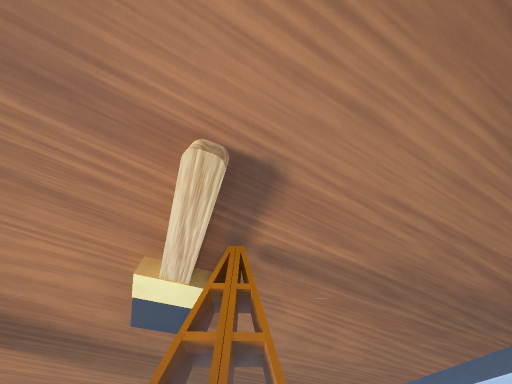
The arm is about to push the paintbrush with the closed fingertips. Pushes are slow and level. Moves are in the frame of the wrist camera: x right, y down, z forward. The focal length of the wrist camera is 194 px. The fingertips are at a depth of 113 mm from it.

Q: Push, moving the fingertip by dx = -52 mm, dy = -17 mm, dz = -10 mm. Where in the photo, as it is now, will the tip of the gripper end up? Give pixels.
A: [136, 230]

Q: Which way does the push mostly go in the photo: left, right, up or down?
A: left

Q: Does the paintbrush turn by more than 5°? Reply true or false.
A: true

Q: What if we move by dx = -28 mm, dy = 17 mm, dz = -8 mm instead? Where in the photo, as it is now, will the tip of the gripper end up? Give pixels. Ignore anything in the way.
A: [182, 290]
